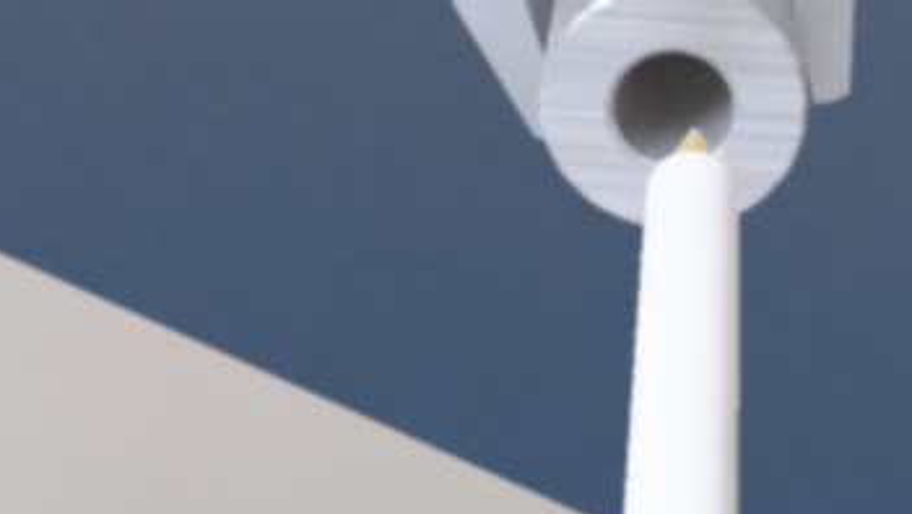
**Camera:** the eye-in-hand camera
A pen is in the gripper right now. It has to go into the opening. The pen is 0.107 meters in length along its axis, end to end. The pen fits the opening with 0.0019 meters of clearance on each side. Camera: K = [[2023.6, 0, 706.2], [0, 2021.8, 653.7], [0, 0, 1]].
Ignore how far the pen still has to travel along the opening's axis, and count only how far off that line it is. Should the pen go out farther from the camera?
Yes
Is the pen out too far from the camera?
No
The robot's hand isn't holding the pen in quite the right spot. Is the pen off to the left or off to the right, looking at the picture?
It's off to the right.
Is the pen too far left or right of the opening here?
right
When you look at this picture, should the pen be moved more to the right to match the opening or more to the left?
left
